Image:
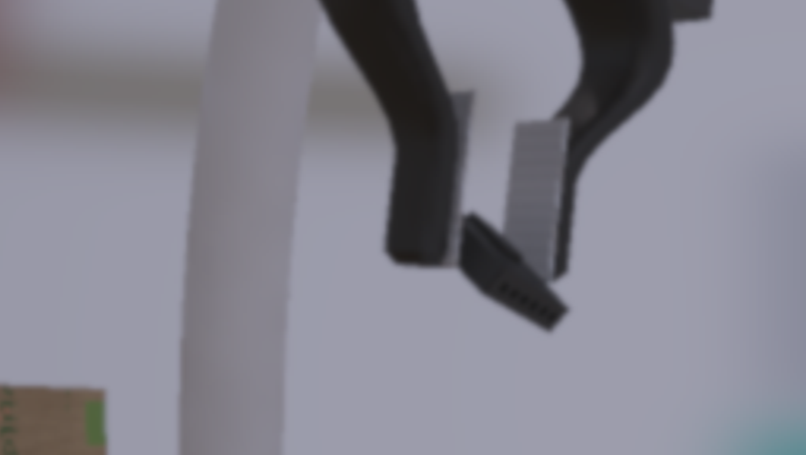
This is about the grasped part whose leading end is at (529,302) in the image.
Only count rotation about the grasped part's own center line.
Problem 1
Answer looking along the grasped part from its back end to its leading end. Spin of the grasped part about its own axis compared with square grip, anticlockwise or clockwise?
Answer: Anticlockwise

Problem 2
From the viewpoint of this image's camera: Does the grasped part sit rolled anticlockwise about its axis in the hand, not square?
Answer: No
